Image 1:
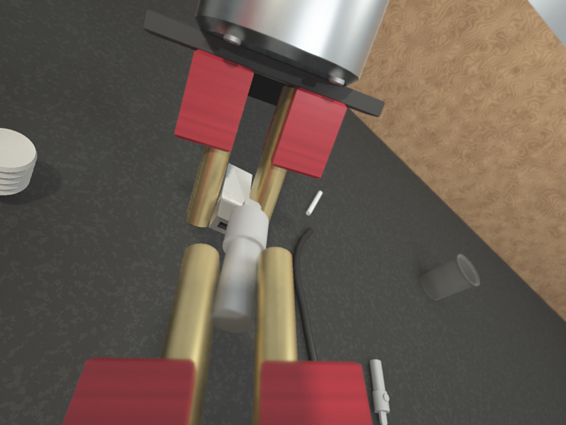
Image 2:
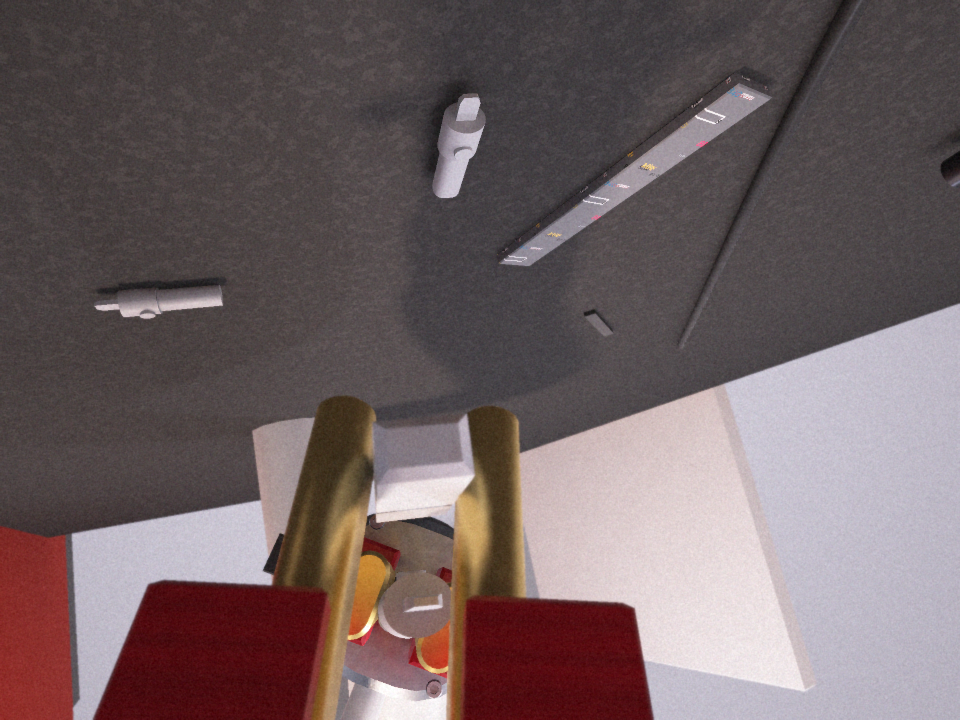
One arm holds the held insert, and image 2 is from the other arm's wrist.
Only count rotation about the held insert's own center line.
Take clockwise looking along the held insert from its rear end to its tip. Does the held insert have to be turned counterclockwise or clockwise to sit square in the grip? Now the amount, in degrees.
counterclockwise, 25°
